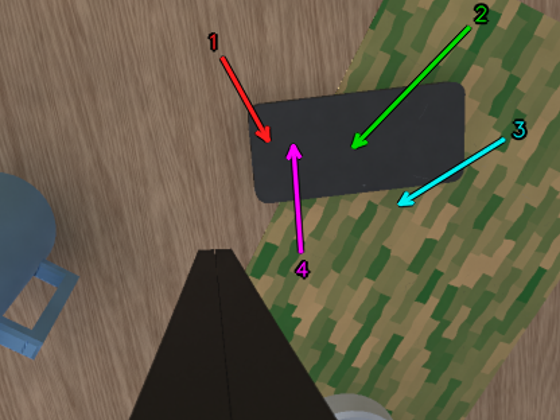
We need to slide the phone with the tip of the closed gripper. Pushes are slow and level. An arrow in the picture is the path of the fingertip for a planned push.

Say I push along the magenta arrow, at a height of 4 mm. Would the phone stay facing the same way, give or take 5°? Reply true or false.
false
